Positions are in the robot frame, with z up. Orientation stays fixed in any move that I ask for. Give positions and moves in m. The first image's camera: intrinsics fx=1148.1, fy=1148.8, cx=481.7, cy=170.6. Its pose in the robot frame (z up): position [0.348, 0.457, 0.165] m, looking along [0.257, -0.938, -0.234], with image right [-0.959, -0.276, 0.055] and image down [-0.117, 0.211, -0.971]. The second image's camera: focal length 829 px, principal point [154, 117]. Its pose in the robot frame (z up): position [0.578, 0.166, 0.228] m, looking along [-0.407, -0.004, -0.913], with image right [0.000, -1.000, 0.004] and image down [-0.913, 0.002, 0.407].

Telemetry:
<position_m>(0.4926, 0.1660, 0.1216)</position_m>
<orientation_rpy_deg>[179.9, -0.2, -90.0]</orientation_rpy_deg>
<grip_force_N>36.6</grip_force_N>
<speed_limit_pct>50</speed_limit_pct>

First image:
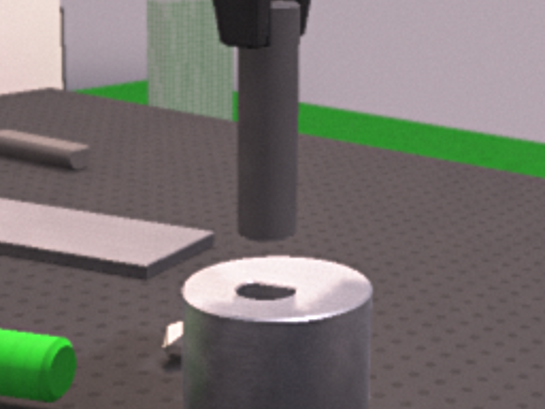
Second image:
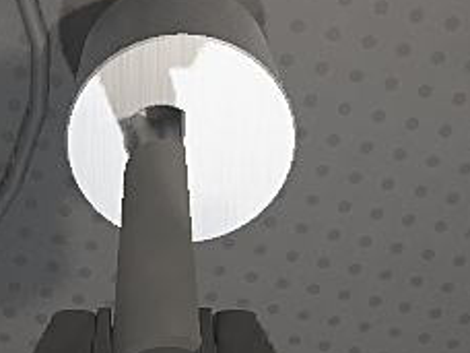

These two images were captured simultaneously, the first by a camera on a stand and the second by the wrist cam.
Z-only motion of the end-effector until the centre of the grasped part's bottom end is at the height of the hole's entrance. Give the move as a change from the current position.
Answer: (0.0000, 0.0000, -0.0169)
